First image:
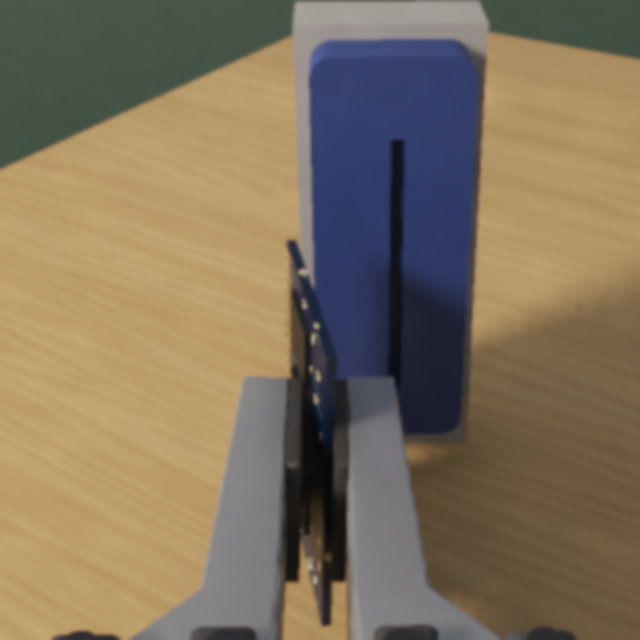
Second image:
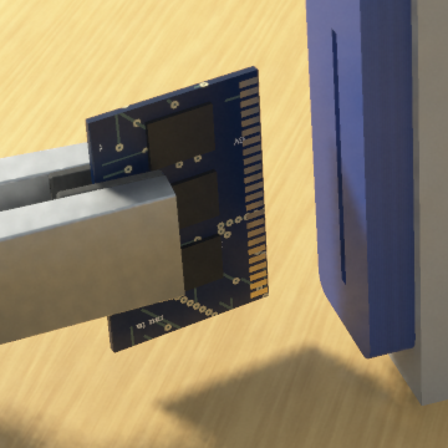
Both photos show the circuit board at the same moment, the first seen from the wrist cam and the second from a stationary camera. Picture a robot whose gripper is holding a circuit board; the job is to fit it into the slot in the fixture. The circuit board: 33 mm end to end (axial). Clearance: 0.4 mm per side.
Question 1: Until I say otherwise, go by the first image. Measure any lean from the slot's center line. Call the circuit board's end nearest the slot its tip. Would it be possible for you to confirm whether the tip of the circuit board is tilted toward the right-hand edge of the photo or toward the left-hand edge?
It is tilted toward the left-hand edge.

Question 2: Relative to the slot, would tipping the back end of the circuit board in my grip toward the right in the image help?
No

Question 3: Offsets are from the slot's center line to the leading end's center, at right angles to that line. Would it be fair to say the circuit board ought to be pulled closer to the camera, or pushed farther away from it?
pulled

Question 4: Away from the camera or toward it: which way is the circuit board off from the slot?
away

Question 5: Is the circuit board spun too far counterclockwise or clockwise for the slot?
Clockwise

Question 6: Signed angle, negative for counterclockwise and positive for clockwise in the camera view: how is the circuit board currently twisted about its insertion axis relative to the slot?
1.7°

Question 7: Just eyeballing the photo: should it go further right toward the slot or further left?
It should go further right.

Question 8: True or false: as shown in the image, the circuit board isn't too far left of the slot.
False
